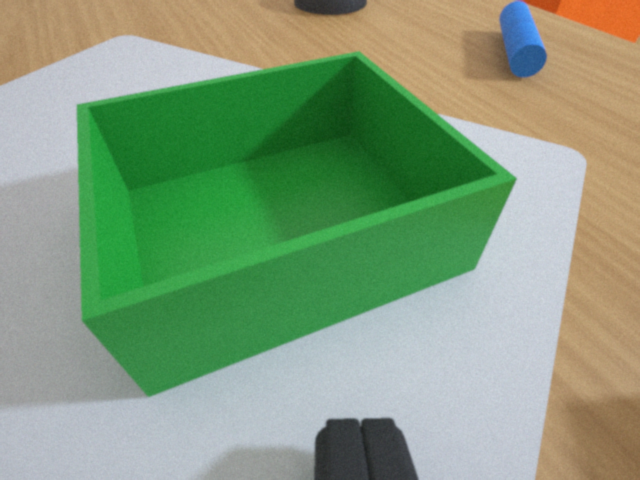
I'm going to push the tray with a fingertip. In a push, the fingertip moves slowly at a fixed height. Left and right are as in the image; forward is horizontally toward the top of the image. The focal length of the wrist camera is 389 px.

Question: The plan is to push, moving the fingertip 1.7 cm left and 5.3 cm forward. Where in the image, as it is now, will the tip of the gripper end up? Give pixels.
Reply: [298, 275]

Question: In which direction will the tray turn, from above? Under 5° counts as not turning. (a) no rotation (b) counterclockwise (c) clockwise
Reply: a
